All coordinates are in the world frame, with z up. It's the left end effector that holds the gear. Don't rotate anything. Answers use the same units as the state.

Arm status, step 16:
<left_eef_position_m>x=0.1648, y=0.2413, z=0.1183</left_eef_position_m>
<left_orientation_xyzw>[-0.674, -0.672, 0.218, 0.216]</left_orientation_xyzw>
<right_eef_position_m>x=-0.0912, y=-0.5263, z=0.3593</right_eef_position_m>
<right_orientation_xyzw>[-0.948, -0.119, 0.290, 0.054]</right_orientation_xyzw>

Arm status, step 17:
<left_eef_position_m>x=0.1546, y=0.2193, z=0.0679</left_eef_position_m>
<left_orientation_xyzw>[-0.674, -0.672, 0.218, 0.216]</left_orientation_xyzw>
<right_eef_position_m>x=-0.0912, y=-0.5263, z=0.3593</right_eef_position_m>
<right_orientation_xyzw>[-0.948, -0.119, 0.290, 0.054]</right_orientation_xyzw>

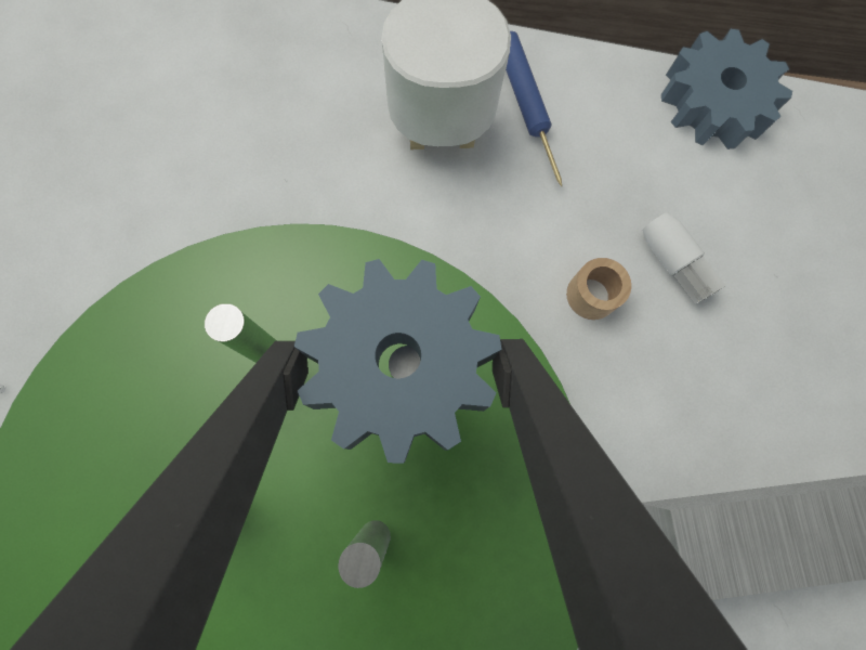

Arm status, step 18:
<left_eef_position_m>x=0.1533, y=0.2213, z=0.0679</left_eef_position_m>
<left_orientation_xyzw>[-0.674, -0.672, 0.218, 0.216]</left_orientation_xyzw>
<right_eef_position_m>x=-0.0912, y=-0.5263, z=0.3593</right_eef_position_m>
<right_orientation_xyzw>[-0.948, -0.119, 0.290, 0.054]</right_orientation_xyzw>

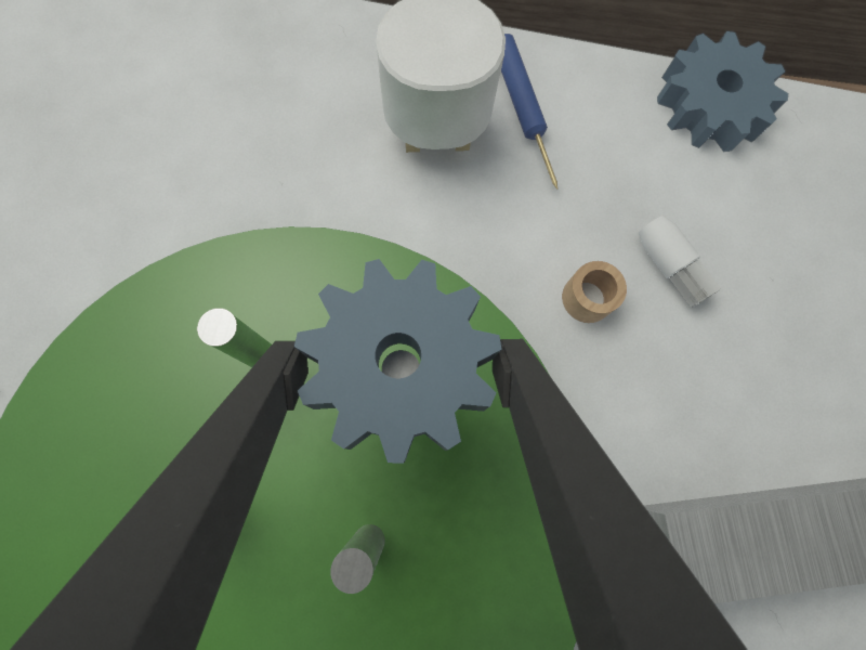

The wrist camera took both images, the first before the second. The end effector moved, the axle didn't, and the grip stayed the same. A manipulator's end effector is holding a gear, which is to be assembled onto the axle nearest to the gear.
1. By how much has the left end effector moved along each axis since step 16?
x=-0.0115, y=-0.0200, z=-0.0504
